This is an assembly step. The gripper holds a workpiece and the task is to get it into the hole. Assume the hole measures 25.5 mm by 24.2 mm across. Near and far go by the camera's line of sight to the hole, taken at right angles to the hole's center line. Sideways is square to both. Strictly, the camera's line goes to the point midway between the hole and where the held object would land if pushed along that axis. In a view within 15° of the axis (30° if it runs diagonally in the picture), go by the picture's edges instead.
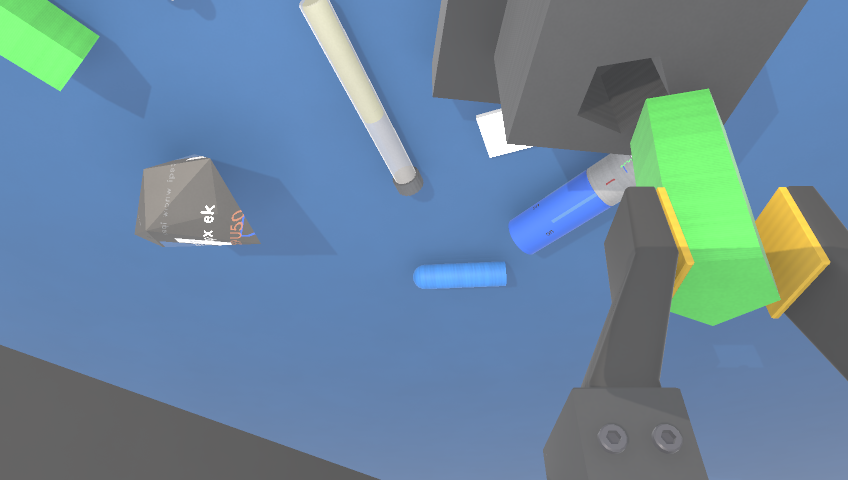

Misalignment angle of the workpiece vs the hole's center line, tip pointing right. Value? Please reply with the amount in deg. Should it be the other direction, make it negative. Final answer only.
7
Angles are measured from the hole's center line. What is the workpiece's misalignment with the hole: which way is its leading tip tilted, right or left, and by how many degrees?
Right, 7 degrees
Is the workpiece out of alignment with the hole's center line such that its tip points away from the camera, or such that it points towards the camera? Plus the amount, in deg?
6° away
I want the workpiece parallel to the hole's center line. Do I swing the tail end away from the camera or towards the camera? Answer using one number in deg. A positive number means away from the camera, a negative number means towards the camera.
6
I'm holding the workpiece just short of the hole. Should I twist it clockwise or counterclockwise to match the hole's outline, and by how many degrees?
Clockwise, 7 degrees.
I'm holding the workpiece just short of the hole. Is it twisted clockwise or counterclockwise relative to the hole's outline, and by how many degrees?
Counterclockwise, 7 degrees.
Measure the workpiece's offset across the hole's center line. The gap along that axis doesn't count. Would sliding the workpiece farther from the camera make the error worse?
Yes
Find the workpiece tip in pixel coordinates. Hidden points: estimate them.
[676, 125]
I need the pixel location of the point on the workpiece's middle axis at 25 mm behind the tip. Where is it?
[690, 185]
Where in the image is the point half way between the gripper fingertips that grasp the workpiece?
[703, 217]
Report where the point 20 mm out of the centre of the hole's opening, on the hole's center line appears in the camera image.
[643, 144]
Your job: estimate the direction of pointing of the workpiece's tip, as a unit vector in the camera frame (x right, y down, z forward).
[0.15, -0.75, 0.65]
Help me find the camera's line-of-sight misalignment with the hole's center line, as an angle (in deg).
40
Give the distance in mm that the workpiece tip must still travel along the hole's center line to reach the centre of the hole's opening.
2.0 mm
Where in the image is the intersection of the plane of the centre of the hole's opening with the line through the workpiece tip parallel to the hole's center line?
[674, 121]
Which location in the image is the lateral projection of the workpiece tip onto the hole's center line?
[626, 100]
